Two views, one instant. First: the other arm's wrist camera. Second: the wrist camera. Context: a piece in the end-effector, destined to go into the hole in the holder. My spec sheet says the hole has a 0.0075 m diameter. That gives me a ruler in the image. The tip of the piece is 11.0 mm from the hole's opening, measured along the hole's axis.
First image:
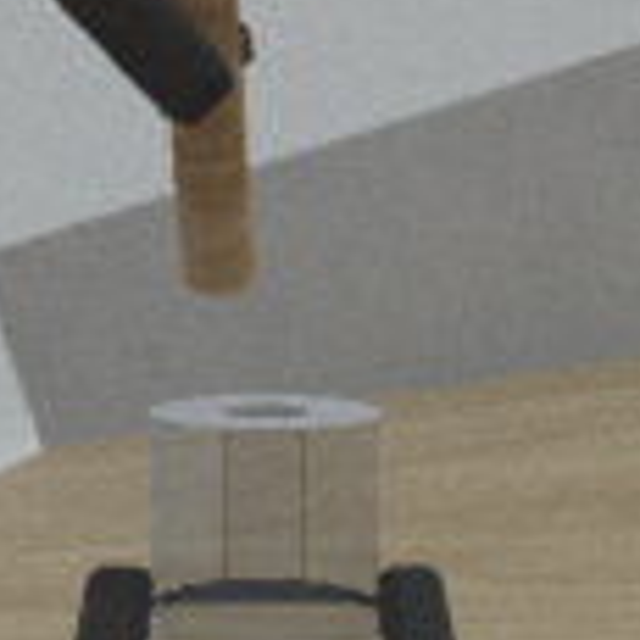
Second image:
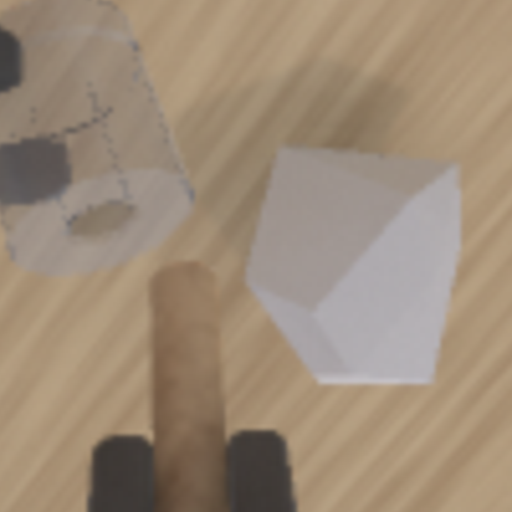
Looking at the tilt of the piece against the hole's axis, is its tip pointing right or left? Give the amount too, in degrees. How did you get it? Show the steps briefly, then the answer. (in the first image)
Tip at [219, 287]
20 mm back along its center line: [205, 86]
If it were straight, that would be at [220, 80]
The difference has a component of 14.1 px left
At about 10.54 px/mm, that's 14.1 / 10.54 = 1.3 mm
Its back end leans asin(1.3 / 20) = 4° that way, so its tip points right
Answer: right, 4°
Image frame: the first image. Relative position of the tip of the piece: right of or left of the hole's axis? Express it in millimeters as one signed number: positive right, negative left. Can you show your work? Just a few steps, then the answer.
Tip at [219, 287], hole at [265, 410]
Gap along the axis ≈ 11.0 mm
Pushed straight in, it lands at [219, 400]
Its miss has a component of 46.2 px left
Scale that way ≈ 10.54 px/mm
Offset = 46.2 / 10.54 = 4.4 mm
Answer: -4.4
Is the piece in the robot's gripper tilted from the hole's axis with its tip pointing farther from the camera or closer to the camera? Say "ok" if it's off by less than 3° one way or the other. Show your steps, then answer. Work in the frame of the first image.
If it were straight, the piece would be seen about 86° from end-on
It's seen about 70° from end-on
Its back end leans 86 - 70 = 16° closer to the camera, so its tip points farther from the camera
Answer: farther
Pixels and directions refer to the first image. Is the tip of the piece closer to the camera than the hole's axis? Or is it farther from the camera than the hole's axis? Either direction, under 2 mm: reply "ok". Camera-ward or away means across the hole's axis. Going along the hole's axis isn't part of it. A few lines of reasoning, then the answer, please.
The first image: tip at [219, 287], hole at [265, 410]
The second image: tip at [183, 271], hole at [102, 224]
Let g be the gap along the axis, d the offset away from the first image's camera, and s the offset to the right in the first image
s ≈ -4.4 mm
In the first image it looks 11.8 mm out along the axis: 0.99 g + 0.15 d = 11.8
In the second image it looks 6.4 mm across the axis (right is positive): 1.0 d + 0.06 s = 6.4
Solving: g = 10.9 mm, d = 6.7 mm
Answer: farther
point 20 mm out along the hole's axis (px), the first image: [266, 195]
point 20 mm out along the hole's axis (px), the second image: [156, 384]
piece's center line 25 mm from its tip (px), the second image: [191, 502]
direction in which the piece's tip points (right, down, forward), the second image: [-0.05, -0.81, 0.58]
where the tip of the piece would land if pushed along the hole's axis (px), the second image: [152, 185]
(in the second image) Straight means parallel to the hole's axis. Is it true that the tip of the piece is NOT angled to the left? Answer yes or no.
yes
